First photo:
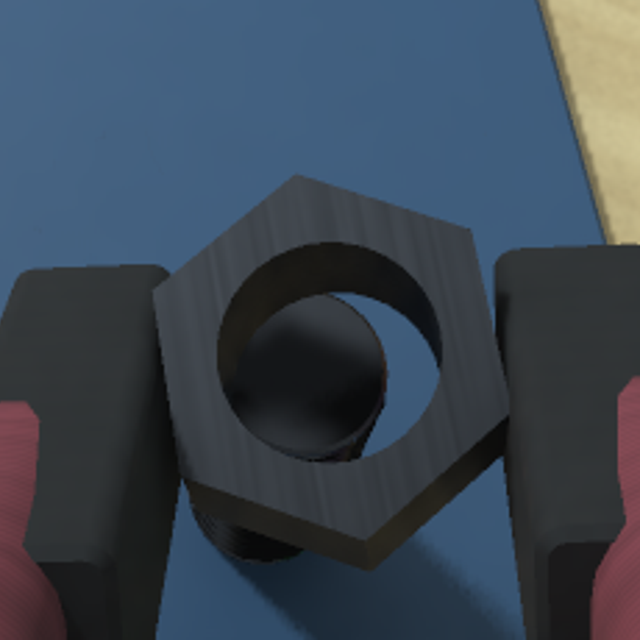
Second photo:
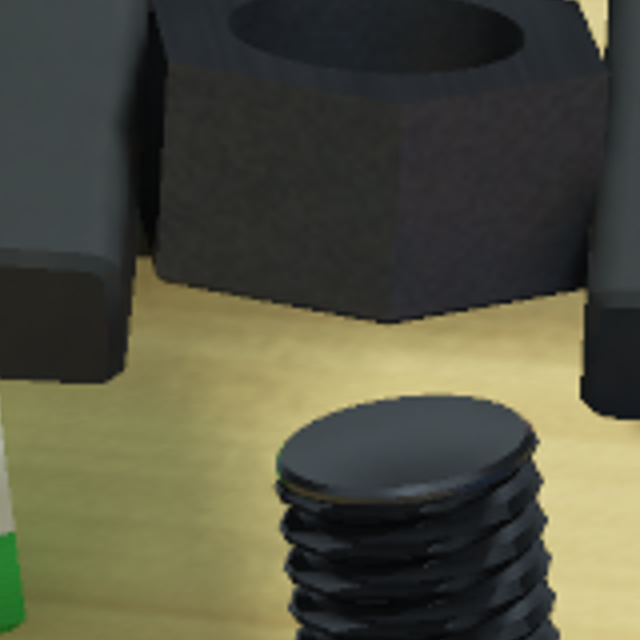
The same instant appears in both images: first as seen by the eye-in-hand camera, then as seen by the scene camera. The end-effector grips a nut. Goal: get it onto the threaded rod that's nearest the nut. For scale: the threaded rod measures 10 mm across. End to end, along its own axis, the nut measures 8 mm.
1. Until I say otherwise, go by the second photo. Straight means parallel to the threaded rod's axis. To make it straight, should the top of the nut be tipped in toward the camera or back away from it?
It should be tipped 2 degrees in toward the camera.
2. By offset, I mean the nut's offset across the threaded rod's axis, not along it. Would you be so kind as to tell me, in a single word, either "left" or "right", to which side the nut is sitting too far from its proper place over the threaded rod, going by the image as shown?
left
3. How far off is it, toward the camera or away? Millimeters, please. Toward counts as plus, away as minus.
-3.6 mm
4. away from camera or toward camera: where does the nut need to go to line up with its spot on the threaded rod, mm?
toward camera, 3.6 mm
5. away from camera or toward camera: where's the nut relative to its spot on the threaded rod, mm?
away from camera, 3.6 mm
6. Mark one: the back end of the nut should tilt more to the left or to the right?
left
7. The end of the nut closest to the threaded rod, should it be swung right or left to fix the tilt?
It should be swung right.
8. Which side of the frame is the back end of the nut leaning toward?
Right
